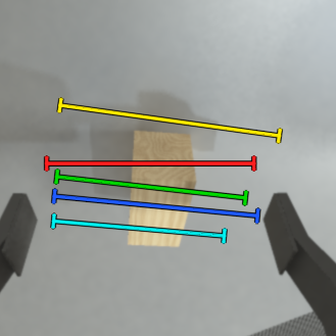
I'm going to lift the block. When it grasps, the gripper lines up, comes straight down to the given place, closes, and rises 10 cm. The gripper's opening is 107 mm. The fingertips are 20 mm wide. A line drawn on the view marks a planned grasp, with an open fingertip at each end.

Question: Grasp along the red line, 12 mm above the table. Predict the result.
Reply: It's held firmly, and lifts cleanly.
